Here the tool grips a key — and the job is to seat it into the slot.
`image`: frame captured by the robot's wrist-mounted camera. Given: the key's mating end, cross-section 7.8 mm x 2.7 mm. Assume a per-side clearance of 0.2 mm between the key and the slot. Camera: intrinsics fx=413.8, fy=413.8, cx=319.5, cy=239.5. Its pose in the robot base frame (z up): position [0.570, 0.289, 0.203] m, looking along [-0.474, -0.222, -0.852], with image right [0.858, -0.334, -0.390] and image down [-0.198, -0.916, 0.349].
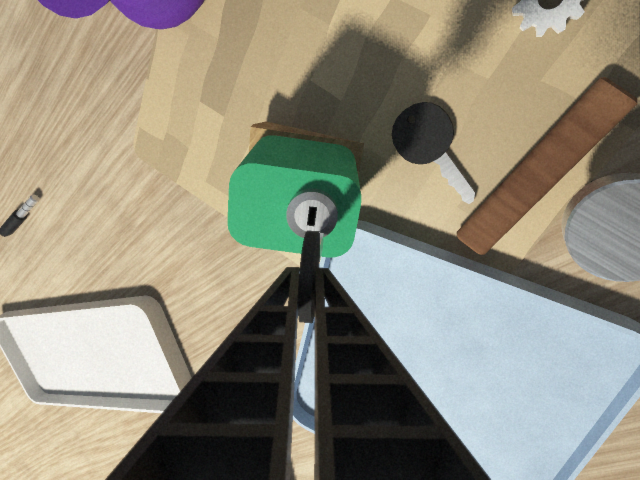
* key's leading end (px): (320, 237)
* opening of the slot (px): (311, 216)
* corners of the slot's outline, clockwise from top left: (309, 206), (317, 207), (314, 226), (306, 225)
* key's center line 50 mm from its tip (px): (306, 290)
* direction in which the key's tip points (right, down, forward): [0.08, -0.31, 0.95]
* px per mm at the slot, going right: 2.5
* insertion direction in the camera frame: [0.03, -0.43, 0.90]
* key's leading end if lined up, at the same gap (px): (311, 218)
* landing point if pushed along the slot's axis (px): (320, 235)

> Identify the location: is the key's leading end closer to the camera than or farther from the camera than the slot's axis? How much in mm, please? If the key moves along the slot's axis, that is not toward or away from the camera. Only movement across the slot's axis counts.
farther, 7.8 mm

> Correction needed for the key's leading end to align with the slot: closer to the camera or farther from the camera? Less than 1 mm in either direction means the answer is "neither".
closer

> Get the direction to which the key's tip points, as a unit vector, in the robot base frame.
[-0.32, 0.05, -0.95]

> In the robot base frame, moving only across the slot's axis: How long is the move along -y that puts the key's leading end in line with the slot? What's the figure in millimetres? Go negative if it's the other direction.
-8.6

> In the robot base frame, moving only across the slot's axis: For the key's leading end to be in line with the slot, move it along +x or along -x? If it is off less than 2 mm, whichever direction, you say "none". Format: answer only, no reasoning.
none

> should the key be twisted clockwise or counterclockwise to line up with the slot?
clockwise

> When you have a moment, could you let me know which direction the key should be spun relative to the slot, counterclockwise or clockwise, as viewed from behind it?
Clockwise

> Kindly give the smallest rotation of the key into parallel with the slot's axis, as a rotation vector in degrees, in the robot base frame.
[7, 0, -2]

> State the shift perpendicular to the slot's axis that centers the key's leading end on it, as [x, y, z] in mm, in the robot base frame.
[0.2, 8.6, 1.6]

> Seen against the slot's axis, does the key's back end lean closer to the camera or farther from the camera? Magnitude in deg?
closer, 7°

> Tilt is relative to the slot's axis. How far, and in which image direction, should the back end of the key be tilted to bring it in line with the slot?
3° to the right

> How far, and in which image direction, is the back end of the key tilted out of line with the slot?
3° to the left
